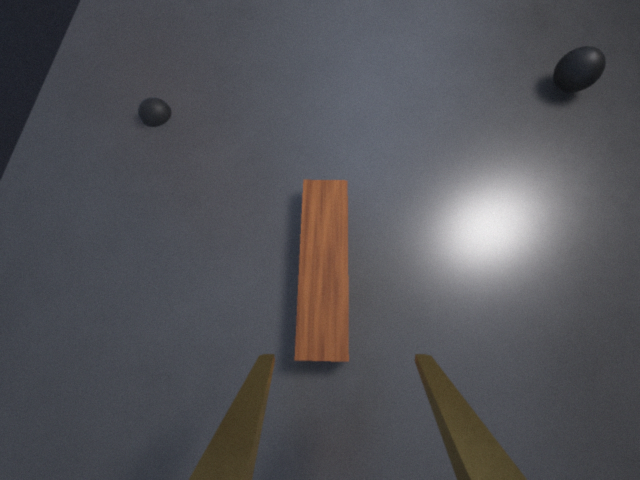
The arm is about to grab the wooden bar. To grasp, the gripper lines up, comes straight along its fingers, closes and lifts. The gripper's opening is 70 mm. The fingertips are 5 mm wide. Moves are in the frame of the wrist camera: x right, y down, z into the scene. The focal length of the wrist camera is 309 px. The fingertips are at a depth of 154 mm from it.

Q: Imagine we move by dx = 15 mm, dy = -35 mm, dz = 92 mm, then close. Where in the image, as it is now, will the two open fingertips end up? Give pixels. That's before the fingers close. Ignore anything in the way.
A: (310, 269) and (398, 269)

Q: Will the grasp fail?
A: Yes
